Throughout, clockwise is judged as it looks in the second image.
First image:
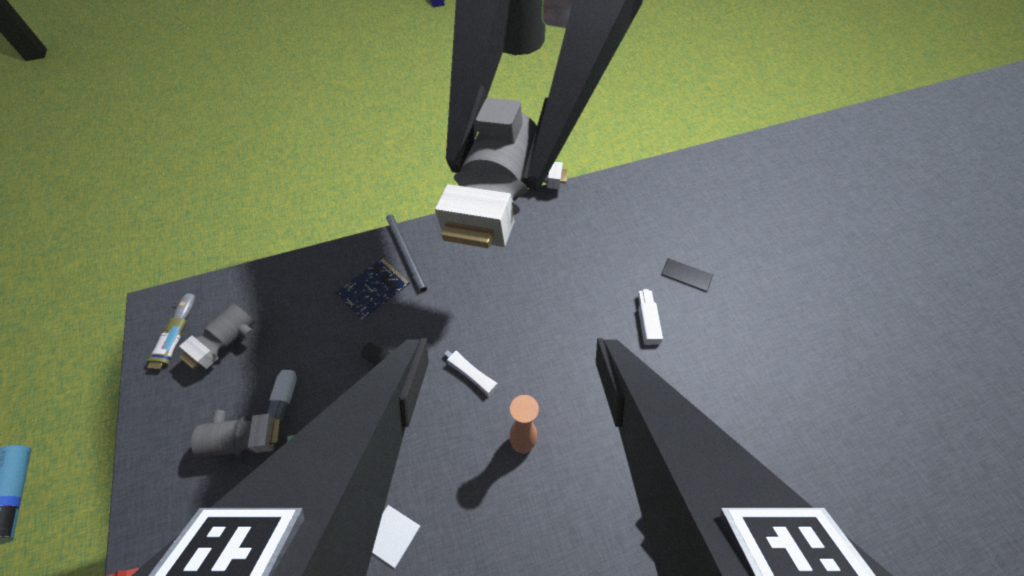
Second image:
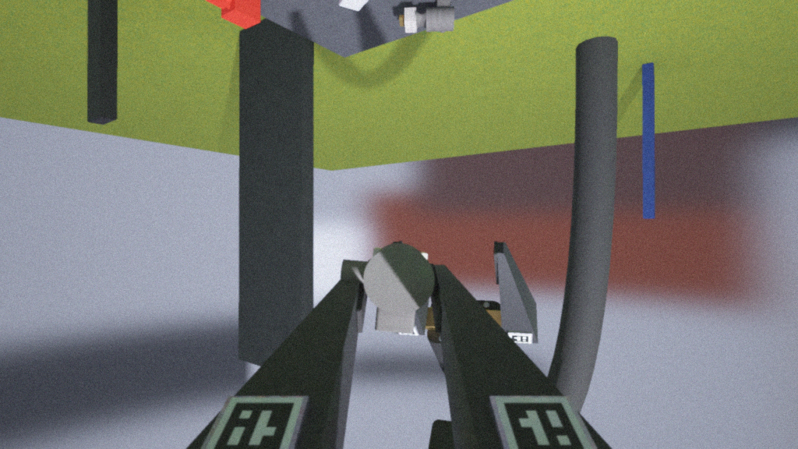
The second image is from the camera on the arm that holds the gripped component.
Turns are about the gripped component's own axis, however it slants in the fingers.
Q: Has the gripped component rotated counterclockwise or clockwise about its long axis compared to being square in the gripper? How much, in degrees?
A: 5° clockwise

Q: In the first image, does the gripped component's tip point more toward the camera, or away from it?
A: Toward
